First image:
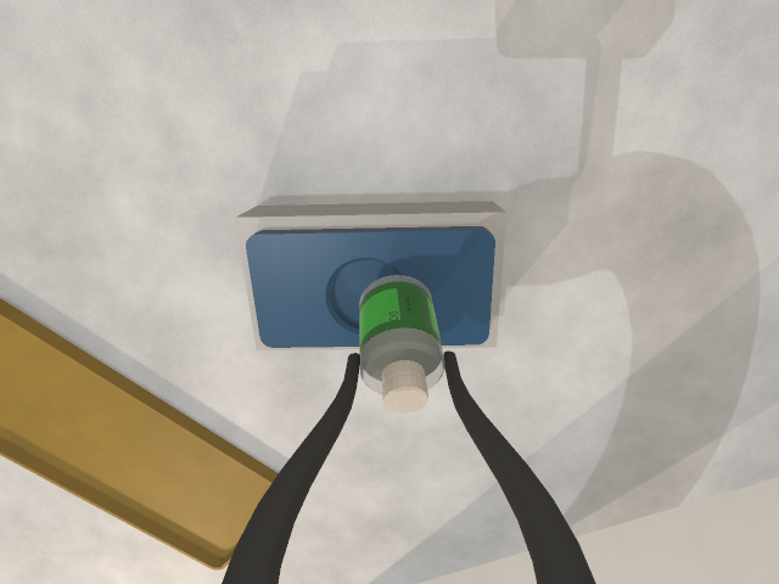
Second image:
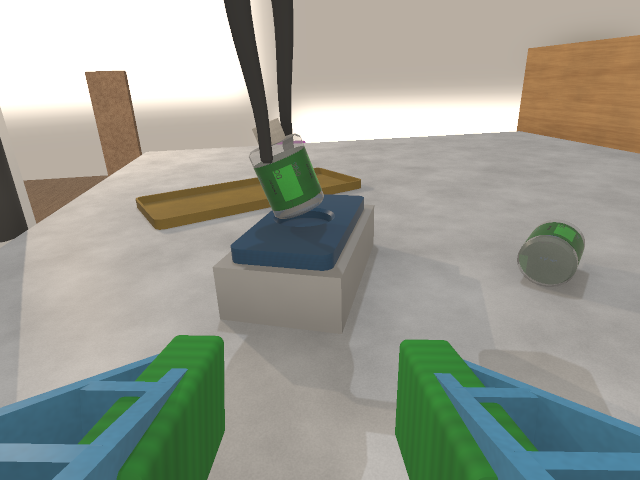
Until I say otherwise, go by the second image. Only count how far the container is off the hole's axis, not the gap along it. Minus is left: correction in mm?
2.1 mm
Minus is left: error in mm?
-2.1 mm
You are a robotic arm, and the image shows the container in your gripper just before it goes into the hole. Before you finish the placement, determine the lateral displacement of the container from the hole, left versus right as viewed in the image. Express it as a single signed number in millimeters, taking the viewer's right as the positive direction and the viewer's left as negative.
-2.1 mm
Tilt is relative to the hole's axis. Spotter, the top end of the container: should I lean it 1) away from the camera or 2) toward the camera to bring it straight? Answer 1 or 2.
2
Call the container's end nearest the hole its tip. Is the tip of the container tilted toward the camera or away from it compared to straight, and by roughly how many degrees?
Toward the camera, 2°
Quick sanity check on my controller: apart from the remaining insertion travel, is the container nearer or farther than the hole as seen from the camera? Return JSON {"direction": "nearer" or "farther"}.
{"direction": "nearer"}
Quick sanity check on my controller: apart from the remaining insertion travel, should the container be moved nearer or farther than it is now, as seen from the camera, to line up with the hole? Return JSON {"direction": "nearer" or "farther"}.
{"direction": "farther"}
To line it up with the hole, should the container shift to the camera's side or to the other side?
the other side
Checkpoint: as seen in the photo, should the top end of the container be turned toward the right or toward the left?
right
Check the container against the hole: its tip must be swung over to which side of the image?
Left
